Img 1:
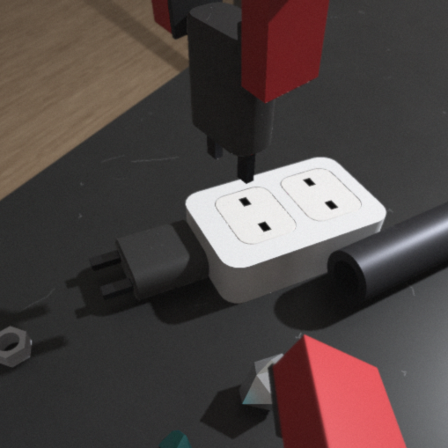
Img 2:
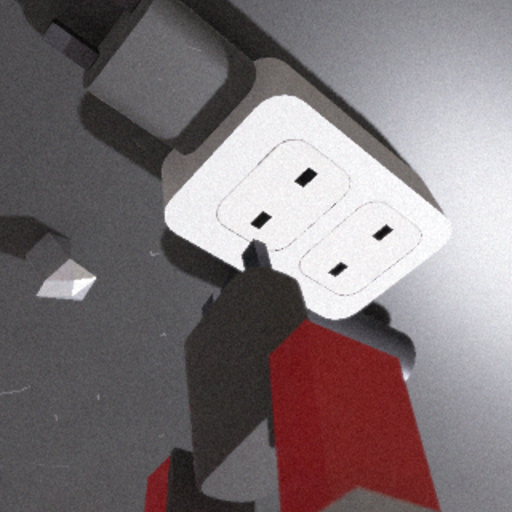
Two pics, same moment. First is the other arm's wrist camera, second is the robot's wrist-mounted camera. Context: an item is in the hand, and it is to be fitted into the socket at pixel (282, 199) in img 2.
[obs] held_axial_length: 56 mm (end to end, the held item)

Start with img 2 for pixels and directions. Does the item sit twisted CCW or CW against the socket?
It sits twisted 11° CCW.

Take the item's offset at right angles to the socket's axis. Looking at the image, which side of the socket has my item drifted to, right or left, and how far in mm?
Left, 20.5 mm

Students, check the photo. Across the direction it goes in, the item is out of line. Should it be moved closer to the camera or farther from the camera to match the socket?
Farther

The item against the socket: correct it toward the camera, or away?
away
